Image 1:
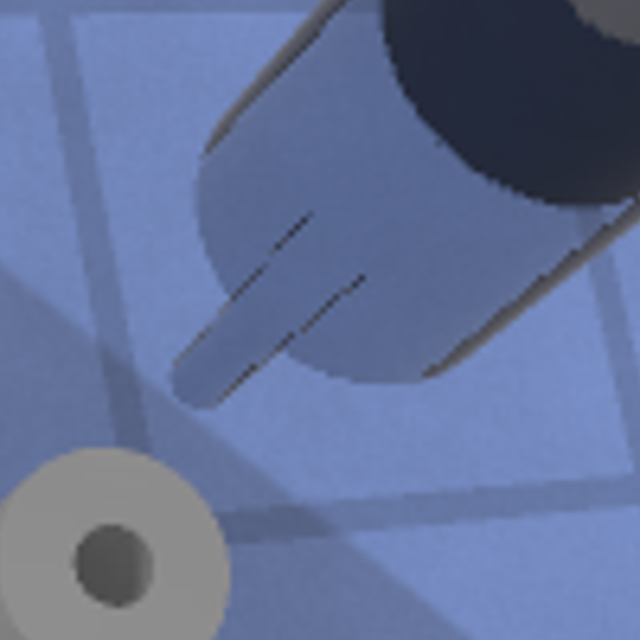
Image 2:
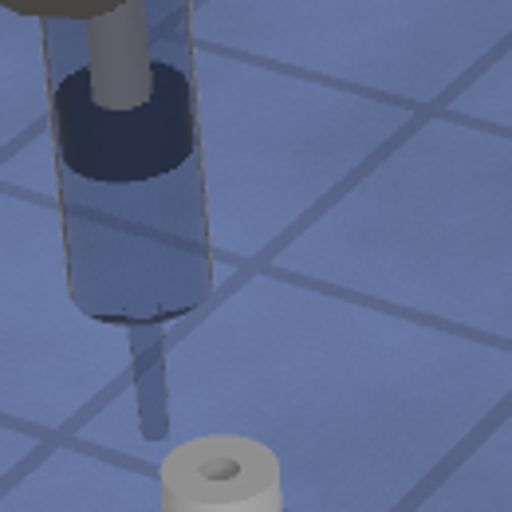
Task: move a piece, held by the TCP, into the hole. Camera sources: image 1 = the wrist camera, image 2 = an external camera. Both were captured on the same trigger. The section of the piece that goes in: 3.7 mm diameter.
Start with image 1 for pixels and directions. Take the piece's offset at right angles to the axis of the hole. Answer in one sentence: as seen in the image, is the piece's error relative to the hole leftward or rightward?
Its error is rightward.

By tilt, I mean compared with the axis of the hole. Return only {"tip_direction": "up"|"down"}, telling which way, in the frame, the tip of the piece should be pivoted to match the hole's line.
{"tip_direction": "up"}

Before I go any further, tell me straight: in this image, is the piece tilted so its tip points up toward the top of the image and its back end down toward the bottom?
No

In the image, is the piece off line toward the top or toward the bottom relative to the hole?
Toward the top

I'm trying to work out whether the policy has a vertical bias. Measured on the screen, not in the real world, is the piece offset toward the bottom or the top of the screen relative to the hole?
Top
